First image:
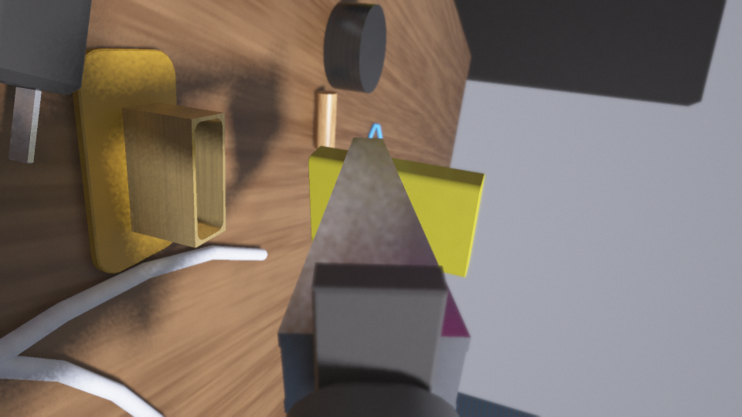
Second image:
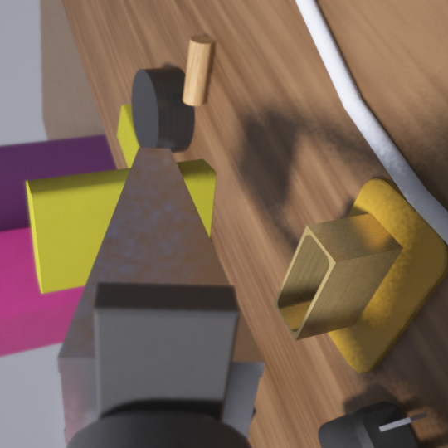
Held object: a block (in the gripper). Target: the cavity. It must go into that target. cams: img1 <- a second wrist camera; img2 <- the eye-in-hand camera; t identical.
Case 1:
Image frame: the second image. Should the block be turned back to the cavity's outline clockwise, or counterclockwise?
clockwise

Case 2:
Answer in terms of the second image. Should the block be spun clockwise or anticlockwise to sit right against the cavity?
clockwise

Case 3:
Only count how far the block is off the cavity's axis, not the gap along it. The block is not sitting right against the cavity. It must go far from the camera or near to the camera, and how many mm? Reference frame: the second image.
Near to the camera, by 13.3 mm.

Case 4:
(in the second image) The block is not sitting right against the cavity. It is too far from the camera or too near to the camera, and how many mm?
Too far from the camera, by 13.3 mm.

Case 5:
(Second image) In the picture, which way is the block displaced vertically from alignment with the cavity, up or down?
Up

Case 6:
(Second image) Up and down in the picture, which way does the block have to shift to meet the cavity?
Down
